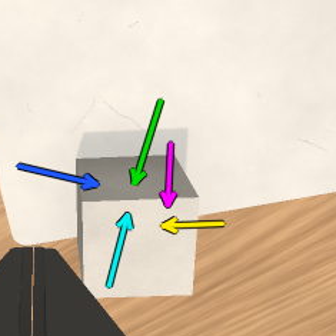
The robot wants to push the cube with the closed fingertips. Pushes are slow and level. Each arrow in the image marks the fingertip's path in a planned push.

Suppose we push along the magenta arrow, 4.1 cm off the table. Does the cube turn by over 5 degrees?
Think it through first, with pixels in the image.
The push goes from (170, 143) to (167, 205).
In the image, it goes mostly down.
The center of mass is at (131, 223). Projected to the push's height, it's at (133, 231).
The push's line passes right of the center of mass.
Pushing down, right of the center of mass, turns it clockwise.
Answer: Yes
